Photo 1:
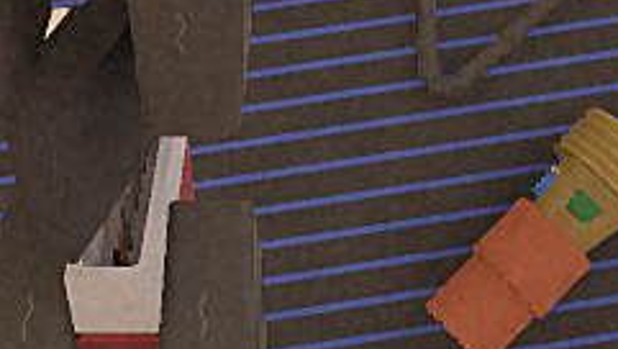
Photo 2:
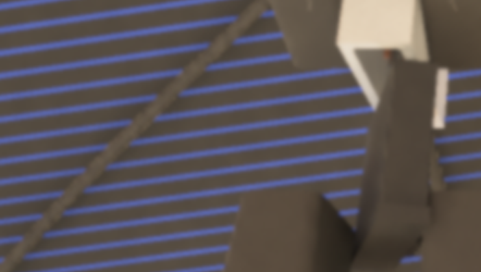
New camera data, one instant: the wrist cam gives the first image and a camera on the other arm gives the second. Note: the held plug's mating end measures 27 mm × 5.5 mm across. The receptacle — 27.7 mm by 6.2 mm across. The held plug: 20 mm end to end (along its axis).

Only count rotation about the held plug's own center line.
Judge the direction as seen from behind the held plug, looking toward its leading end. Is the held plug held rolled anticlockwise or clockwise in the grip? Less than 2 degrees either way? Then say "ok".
clockwise
